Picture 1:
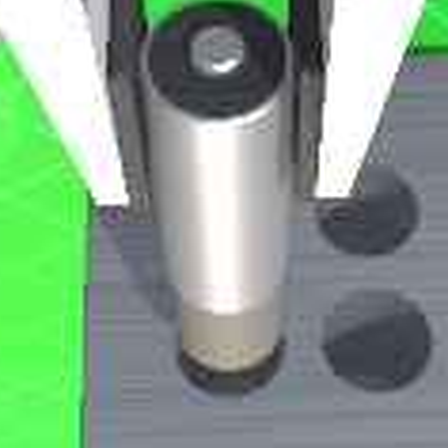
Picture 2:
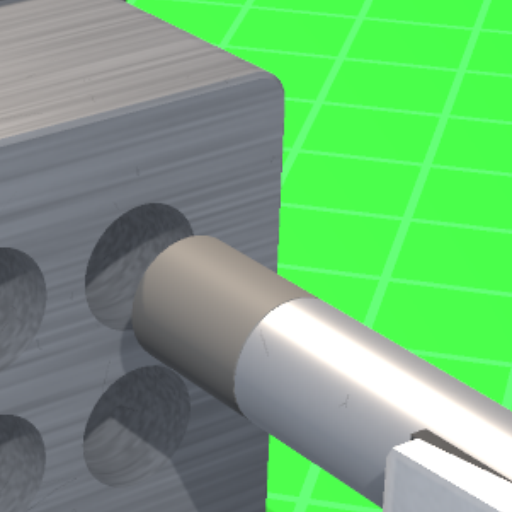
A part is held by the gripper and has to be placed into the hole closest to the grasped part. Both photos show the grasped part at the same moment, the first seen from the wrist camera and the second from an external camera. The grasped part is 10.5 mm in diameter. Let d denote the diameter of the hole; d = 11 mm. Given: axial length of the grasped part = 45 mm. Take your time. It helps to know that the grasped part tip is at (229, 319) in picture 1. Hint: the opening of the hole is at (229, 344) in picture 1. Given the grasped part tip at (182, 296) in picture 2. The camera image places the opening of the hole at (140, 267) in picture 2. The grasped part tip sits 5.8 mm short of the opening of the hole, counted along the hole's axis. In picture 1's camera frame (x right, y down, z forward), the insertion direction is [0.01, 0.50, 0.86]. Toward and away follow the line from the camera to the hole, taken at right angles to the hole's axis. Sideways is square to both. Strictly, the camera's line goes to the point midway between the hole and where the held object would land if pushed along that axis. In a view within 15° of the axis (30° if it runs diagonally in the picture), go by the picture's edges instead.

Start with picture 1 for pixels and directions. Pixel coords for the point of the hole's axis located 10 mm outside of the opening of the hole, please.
(227, 302)
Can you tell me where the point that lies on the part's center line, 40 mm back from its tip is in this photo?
(218, 89)
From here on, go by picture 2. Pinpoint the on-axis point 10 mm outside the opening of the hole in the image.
(217, 314)
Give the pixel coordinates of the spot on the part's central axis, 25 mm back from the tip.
(394, 428)
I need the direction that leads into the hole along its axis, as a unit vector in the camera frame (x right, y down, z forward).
[-0.55, -0.35, 0.76]
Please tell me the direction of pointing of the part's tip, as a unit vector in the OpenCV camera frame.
[-0.55, -0.35, 0.76]
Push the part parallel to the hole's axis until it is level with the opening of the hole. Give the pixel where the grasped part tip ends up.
(139, 269)
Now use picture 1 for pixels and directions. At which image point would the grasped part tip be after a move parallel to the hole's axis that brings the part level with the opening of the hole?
(230, 343)
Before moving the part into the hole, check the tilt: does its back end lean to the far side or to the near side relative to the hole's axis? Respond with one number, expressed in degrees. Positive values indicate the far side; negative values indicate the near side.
0
